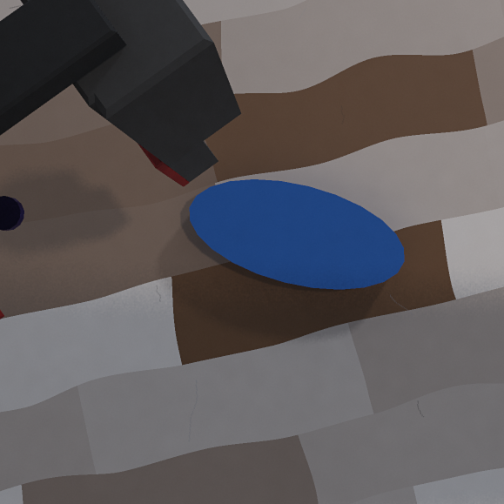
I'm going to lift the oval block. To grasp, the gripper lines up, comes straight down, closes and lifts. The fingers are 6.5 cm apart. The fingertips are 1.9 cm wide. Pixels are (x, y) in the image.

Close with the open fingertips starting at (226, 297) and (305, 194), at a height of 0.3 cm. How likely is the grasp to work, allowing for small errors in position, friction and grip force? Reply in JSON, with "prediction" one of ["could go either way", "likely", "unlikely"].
{"prediction": "unlikely"}
